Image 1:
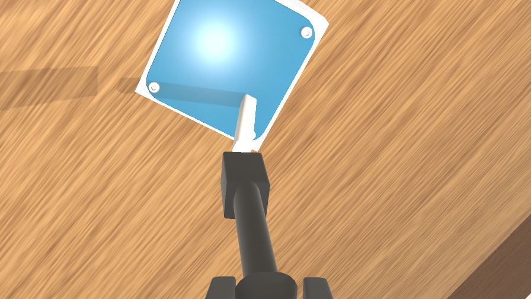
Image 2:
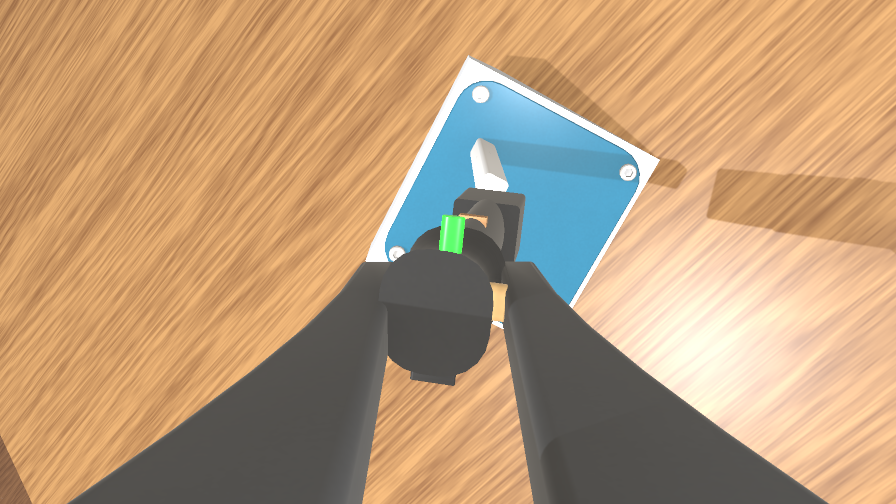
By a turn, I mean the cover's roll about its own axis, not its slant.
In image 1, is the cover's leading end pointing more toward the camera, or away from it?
Away

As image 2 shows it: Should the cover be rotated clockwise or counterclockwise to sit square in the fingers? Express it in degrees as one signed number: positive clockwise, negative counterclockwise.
-6

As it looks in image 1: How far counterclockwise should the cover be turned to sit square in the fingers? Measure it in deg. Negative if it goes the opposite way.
6

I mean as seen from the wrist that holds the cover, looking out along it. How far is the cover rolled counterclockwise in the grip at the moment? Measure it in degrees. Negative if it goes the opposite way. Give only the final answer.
-6
